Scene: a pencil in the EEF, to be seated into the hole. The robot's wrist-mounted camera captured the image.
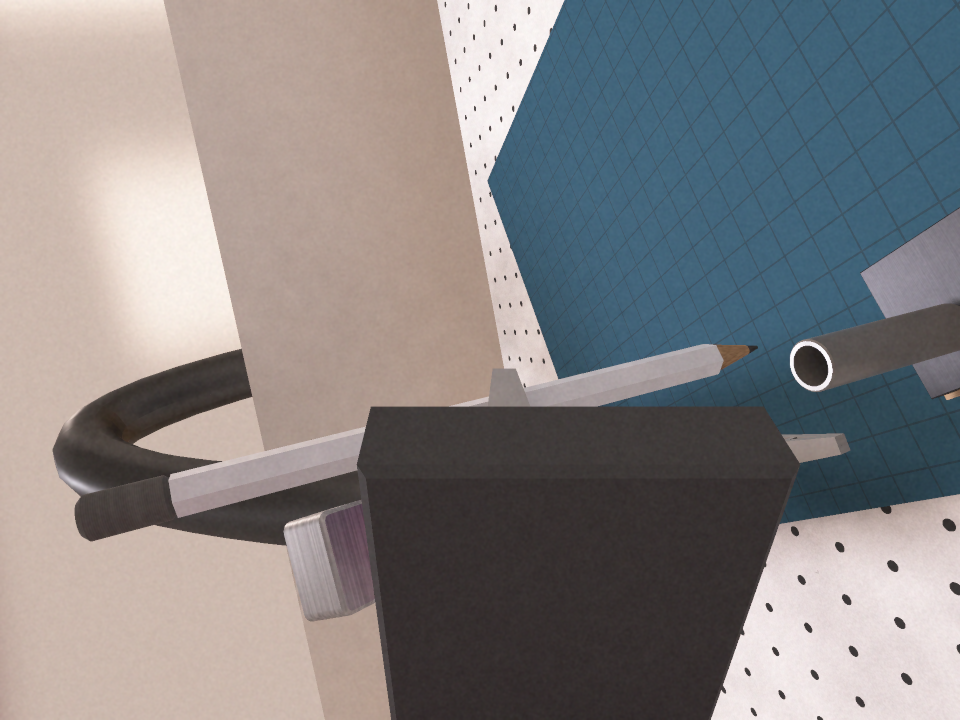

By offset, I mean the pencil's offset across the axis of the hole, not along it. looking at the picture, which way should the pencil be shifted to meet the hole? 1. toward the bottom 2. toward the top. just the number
1
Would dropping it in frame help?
Yes
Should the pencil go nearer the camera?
Yes
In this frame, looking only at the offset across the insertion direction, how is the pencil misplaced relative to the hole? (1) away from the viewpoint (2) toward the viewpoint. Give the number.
1
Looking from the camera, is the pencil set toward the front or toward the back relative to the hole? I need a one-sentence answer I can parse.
It is set toward the back.
